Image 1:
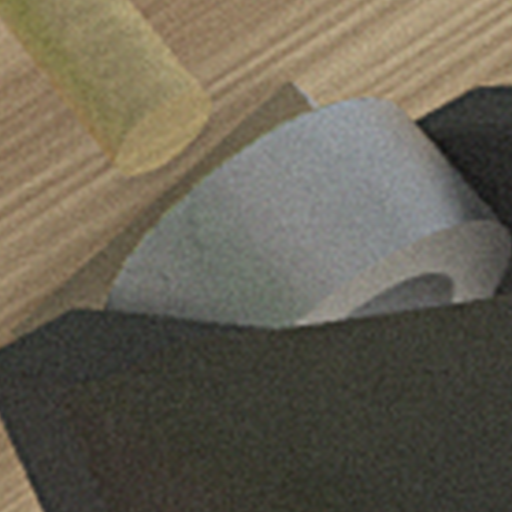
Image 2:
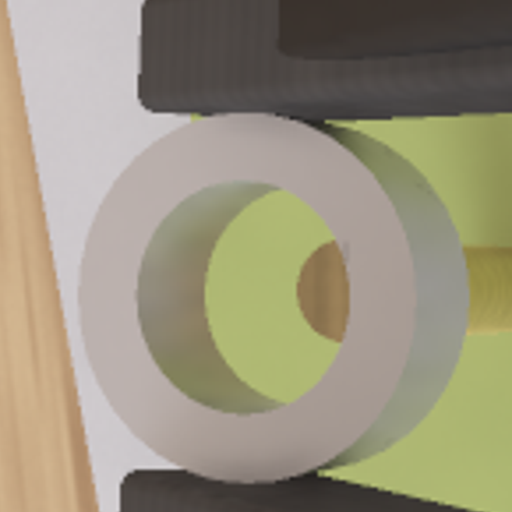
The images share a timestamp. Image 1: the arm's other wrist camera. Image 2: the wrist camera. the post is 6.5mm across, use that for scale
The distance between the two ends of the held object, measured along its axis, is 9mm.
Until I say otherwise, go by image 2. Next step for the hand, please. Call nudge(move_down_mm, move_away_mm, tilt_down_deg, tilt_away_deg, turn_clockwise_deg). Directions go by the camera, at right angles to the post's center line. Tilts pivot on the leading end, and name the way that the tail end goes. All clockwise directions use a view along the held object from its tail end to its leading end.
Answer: nudge(-0.3, 0.7, 0, 0, 0)
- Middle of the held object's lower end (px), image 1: (254, 231)
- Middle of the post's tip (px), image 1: (163, 134)
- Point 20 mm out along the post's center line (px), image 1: (380, 404)
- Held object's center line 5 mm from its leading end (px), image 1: (309, 299)
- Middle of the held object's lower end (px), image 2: (304, 295)
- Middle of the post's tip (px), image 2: (344, 290)
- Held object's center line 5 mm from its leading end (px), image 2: (270, 296)
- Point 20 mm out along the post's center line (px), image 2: (210, 291)
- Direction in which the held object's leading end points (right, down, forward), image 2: [0.46, 0.05, 0.89]
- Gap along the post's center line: 8 mm
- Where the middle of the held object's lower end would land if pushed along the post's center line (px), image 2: (354, 294)
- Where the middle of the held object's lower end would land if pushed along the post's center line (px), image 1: (168, 125)

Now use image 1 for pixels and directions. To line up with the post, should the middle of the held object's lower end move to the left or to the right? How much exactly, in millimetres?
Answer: 0 mm

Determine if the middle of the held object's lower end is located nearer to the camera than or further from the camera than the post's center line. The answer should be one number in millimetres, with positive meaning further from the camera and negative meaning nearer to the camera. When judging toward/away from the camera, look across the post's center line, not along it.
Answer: -1
